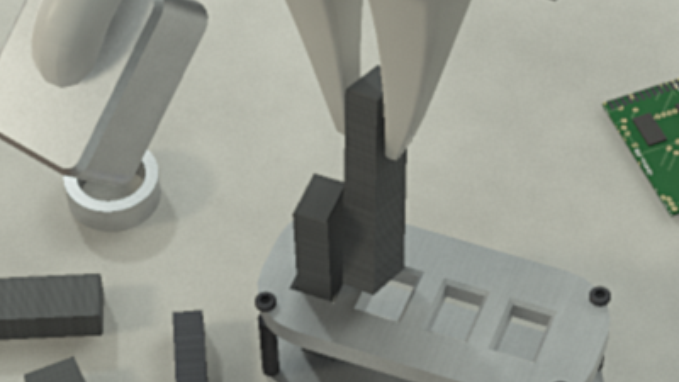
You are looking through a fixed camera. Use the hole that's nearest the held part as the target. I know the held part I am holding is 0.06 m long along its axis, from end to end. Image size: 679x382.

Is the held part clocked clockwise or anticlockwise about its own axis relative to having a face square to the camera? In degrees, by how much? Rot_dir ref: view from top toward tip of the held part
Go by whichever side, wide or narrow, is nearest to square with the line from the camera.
33 degrees clockwise
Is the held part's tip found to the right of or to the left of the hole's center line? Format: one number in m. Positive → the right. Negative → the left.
-0.0040
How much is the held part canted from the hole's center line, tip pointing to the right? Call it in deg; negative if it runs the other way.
-2
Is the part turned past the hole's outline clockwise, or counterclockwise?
clockwise
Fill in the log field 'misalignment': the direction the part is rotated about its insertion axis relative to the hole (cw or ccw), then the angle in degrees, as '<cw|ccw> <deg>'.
cw 12
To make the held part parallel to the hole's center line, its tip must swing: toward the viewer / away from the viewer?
away
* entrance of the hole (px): (389, 290)
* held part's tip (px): (373, 277)
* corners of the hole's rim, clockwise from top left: (381, 262), (418, 273), (397, 318), (359, 306)
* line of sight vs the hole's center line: 37 degrees
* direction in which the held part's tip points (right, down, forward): [-0.01, 0.83, 0.55]
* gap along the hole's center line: 0.0037 m
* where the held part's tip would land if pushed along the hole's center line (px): (374, 285)
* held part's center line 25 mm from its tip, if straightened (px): (372, 217)
